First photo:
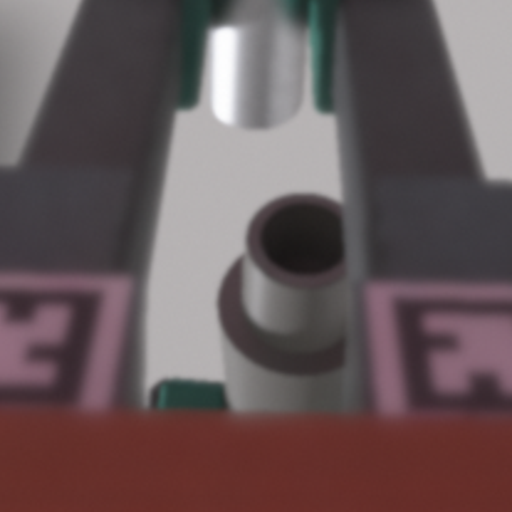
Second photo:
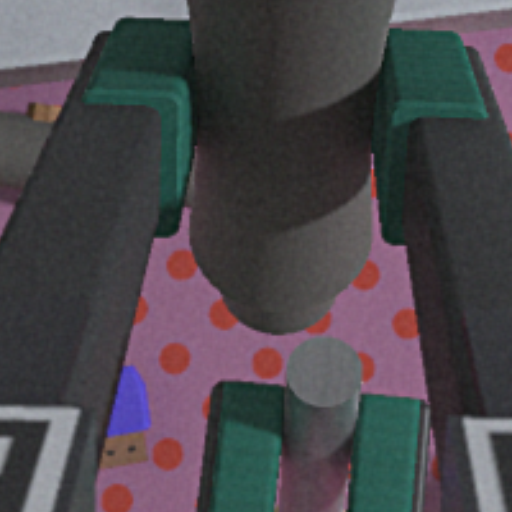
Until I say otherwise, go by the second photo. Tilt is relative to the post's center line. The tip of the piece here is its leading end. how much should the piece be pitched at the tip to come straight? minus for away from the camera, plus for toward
+2°

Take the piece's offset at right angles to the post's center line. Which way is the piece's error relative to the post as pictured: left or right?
Left

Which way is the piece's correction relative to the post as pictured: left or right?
Right

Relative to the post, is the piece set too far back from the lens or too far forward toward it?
Too far forward toward the lens, 1 mm.

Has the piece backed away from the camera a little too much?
No

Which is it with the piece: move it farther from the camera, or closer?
Move it farther from the camera, 1 mm.
